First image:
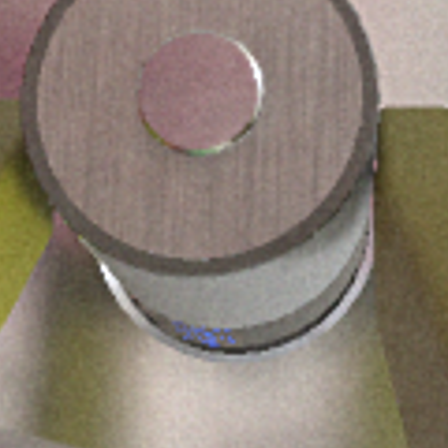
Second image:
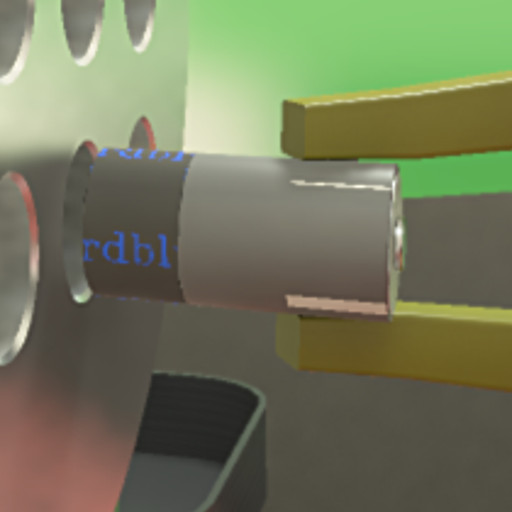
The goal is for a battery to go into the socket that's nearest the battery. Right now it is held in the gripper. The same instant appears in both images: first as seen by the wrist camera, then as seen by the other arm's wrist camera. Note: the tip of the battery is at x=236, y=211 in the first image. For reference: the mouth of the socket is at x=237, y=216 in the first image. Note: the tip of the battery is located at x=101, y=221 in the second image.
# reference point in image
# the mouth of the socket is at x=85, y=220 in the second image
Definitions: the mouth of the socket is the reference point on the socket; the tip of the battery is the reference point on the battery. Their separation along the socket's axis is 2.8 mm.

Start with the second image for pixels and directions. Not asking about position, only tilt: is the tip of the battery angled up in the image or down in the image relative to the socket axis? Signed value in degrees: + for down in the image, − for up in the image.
-1
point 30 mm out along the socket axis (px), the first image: x=226, y=160
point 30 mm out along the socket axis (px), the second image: x=256, y=228
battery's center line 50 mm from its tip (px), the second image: x=395, y=243
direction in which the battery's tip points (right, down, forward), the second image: [-0.94, -0.03, 0.34]
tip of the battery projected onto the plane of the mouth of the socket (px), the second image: x=85, y=220
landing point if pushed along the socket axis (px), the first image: x=237, y=216
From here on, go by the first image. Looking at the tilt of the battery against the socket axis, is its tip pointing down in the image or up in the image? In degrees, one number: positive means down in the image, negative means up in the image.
0
